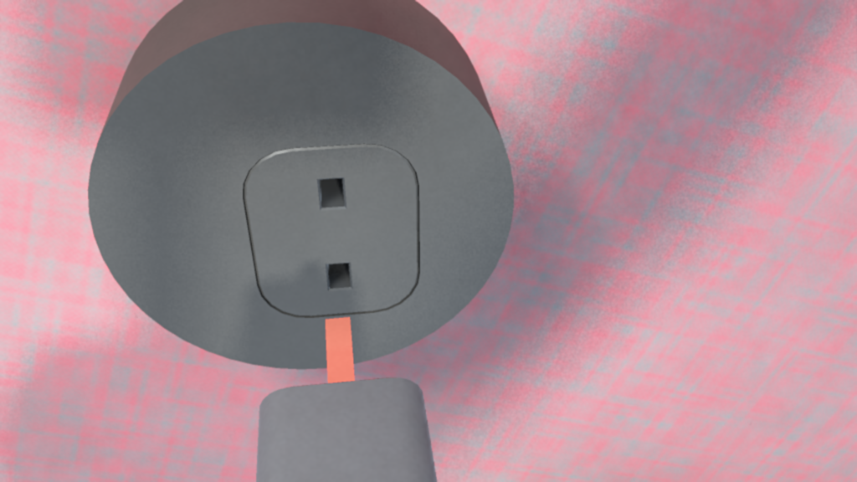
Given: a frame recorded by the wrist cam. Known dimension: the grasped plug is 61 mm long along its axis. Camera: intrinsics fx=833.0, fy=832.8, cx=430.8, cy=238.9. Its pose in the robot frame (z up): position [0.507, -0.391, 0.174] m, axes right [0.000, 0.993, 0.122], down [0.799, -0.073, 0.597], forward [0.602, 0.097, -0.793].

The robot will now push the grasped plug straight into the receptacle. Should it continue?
Yes. It's lined up and straight, so slide it straight in.
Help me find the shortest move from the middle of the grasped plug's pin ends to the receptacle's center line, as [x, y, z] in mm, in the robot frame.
[-0.1, 0.0, 0.0]
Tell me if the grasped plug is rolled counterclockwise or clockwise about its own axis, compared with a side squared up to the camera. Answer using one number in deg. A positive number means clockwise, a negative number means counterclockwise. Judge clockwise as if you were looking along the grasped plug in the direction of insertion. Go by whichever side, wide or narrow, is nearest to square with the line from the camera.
-1
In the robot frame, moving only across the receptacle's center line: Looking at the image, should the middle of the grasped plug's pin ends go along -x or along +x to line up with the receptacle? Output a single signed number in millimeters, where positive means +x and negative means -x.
-0.1
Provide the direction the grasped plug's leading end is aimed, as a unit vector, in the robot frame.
[0.00, -0.01, -1.00]
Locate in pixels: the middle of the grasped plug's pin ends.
(343, 376)
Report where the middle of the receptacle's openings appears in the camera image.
(335, 237)
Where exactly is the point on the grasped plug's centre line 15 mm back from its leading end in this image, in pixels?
(347, 444)
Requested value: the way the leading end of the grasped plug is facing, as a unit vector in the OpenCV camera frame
[-0.13, -0.60, 0.79]
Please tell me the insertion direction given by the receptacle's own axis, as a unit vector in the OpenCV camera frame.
[-0.12, -0.60, 0.79]
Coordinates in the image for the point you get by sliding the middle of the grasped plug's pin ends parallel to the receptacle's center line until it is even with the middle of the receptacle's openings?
(335, 237)
